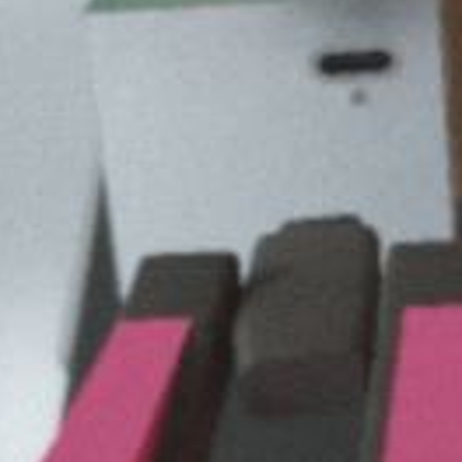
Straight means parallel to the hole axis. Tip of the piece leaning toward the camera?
No
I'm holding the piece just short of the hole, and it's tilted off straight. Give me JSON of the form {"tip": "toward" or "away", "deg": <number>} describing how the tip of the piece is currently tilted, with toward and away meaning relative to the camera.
{"tip": "away", "deg": 9}
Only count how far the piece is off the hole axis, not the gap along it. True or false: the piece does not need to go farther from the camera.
True
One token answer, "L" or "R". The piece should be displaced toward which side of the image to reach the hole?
R
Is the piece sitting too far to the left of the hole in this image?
Yes
